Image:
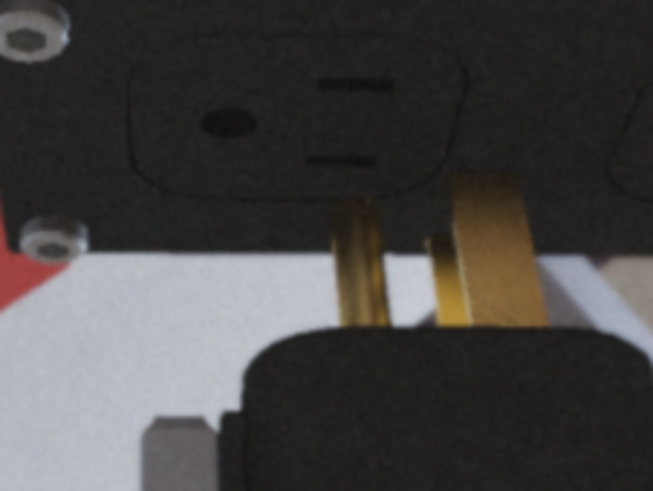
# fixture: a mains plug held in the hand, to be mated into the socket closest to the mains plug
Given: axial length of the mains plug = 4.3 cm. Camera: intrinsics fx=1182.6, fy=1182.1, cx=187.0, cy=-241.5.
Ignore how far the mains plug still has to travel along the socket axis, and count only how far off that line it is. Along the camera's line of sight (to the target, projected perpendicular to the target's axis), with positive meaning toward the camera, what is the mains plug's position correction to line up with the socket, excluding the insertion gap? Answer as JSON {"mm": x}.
{"mm": 11.3}
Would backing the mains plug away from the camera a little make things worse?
Yes
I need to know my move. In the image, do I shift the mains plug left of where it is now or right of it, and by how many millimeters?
Left of it, 10.4 mm
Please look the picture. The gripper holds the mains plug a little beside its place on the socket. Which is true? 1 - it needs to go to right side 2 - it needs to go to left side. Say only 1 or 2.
2
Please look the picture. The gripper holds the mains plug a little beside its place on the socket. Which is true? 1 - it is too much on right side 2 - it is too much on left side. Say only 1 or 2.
1
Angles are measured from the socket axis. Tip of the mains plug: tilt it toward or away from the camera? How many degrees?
Away, 2°
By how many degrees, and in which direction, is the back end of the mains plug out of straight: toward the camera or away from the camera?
2°, away from the camera
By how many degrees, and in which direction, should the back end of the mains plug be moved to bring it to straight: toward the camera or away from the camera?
2°, toward the camera
